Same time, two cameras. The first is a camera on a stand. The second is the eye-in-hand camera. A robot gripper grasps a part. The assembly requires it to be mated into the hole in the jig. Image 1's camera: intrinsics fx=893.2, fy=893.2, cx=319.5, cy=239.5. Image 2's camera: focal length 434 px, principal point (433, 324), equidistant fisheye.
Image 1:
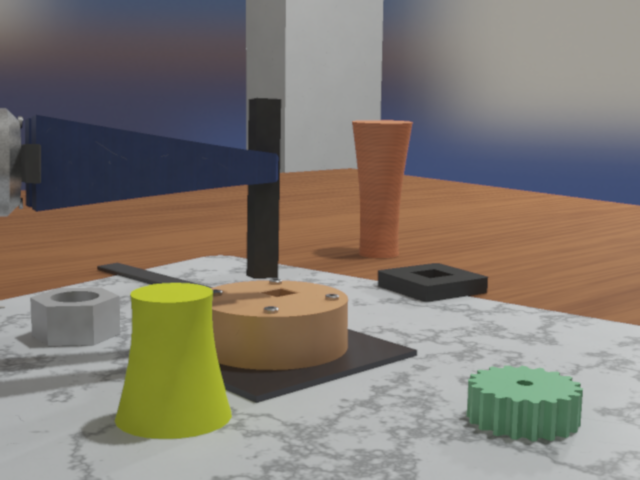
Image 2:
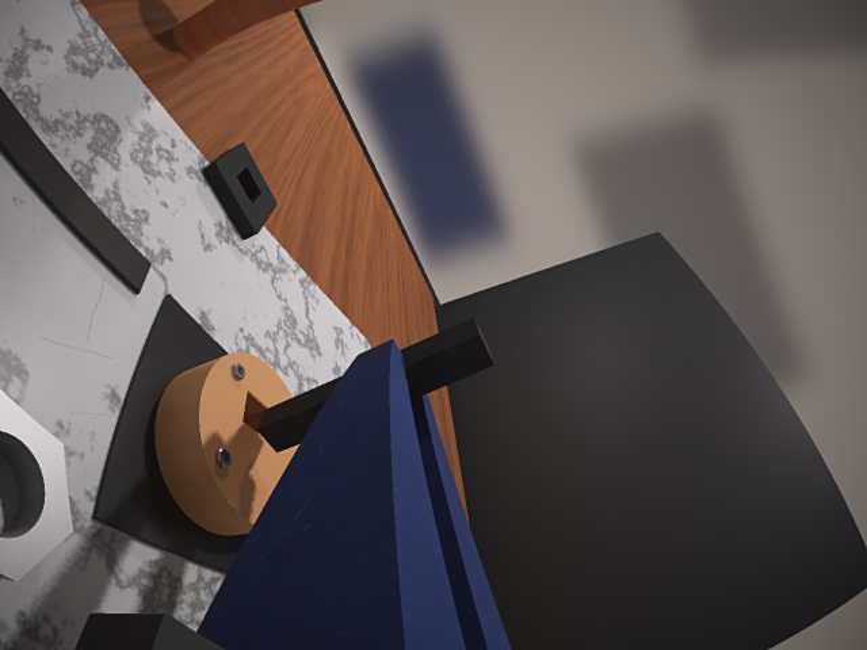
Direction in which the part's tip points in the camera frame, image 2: [-0.90, 0.40, 0.16]
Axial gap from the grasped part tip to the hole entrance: 8.9 mm
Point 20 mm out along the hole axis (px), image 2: (297, 402)
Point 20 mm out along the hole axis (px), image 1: (279, 252)
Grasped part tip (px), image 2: (270, 430)
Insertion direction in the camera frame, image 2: [-0.94, 0.32, 0.16]
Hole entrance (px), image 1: (278, 292)

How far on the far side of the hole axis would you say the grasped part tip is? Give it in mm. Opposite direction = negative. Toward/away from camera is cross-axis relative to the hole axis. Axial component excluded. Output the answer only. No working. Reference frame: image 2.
-6.7

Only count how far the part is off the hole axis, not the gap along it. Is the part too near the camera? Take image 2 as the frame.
Yes

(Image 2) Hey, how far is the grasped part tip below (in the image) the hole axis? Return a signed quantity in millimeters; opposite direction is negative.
7.5

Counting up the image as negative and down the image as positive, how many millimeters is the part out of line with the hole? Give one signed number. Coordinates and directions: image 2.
+7.5 mm
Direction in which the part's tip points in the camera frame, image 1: [-0.02, 1.00, 0.08]

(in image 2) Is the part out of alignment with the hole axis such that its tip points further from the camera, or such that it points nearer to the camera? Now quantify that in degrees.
Further, 1°
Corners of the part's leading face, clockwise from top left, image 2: (265, 409), (284, 431), (276, 453), (256, 429)
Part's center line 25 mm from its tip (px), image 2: (324, 408)
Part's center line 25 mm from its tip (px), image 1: (262, 225)
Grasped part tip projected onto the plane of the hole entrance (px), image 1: (262, 295)
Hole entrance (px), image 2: (256, 414)
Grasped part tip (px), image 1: (262, 277)
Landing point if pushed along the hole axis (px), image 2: (252, 435)

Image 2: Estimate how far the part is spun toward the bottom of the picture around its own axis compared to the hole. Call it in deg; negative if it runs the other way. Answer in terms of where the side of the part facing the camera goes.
-20

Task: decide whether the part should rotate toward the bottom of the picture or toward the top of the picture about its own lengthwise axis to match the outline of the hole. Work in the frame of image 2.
Down
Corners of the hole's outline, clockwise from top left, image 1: (258, 291), (280, 287), (298, 292), (276, 297)

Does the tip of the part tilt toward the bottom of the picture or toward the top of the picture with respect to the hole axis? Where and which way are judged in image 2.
Down
